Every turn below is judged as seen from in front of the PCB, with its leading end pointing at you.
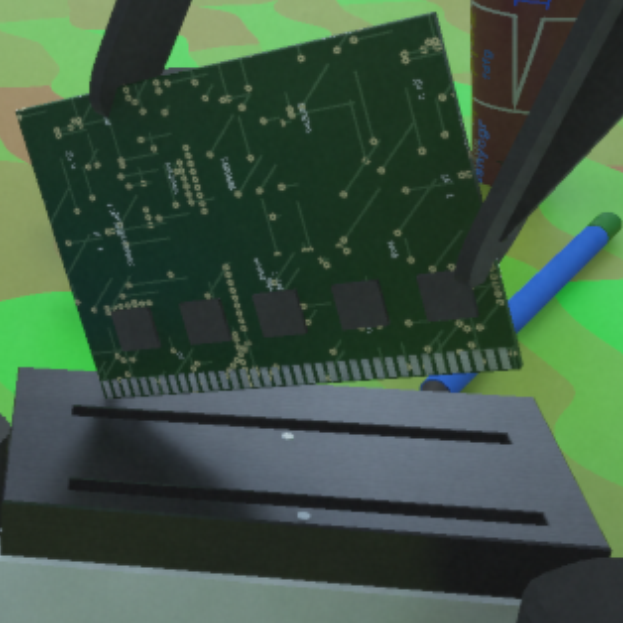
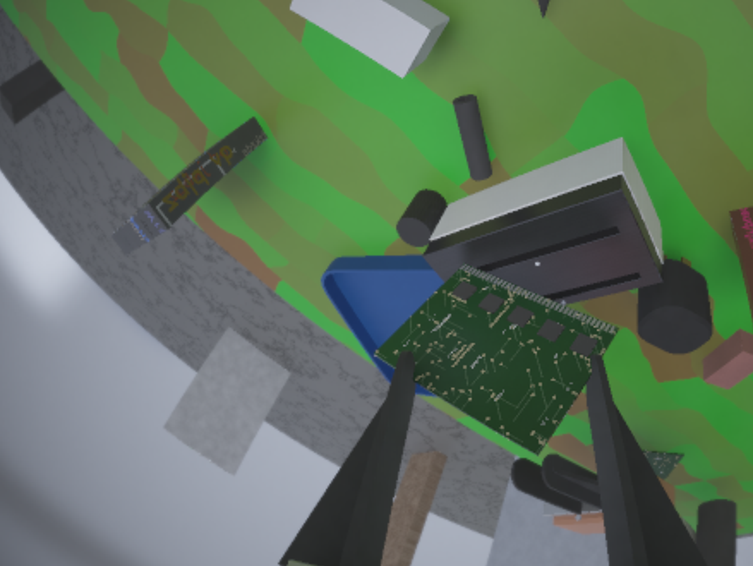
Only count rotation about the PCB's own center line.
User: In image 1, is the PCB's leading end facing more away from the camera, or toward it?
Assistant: away

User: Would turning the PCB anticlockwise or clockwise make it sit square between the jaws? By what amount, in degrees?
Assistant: anticlockwise, 7°
